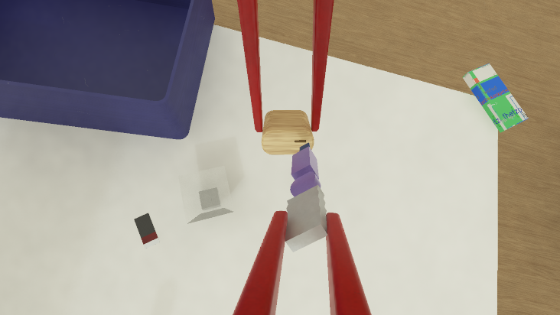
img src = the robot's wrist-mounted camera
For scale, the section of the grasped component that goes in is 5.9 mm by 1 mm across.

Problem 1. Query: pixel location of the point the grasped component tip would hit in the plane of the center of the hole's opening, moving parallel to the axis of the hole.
(303, 141)

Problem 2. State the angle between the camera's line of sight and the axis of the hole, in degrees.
21

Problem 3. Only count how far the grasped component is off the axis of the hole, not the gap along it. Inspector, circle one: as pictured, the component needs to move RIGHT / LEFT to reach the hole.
Left

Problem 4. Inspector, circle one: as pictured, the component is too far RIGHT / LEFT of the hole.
Right

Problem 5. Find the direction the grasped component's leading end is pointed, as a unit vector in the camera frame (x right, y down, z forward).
[-0.03, -0.36, 0.93]

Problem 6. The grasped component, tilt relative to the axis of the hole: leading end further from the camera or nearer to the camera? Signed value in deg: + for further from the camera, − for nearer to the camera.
2

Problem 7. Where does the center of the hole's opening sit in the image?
(300, 141)

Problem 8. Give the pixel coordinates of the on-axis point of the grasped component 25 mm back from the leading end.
(304, 164)

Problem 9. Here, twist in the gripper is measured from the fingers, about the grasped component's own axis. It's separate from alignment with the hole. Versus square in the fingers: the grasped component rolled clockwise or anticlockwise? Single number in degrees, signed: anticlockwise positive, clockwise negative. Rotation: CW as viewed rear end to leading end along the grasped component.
32

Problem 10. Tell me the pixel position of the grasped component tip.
(304, 145)

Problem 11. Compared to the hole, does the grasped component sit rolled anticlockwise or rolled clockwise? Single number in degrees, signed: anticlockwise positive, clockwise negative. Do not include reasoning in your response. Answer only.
30
